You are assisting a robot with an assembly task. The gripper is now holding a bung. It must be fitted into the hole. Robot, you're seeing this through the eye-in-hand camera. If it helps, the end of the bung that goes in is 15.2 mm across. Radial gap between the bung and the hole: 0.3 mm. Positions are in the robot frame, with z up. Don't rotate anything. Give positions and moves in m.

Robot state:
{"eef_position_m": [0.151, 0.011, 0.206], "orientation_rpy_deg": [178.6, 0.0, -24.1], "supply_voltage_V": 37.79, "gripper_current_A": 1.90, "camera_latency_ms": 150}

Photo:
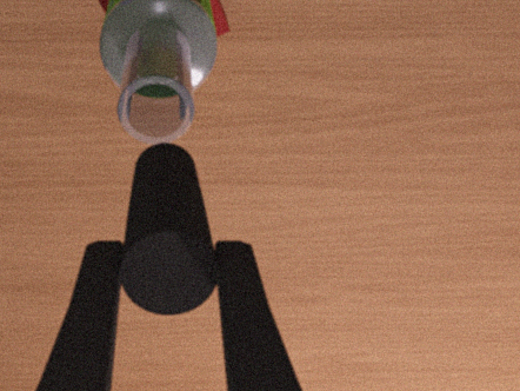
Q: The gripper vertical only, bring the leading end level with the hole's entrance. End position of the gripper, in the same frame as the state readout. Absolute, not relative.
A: [0.151, 0.011, 0.176]

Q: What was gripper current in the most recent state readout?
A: 1.90 A
